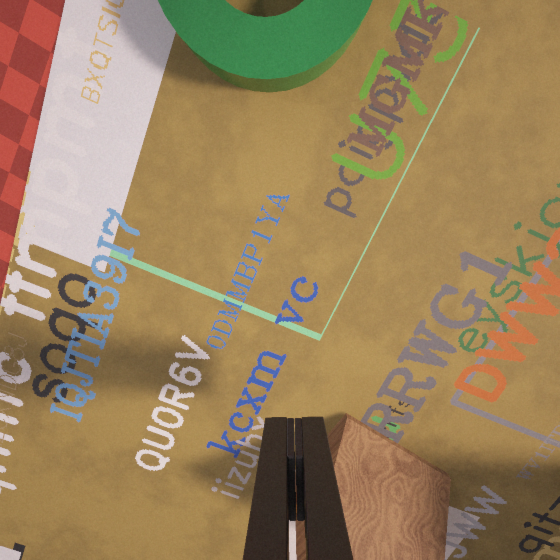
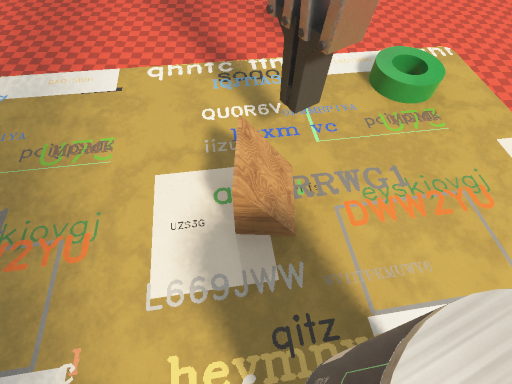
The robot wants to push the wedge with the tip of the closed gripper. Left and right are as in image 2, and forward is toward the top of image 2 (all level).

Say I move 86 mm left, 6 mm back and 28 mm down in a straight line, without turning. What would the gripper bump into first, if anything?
Nothing
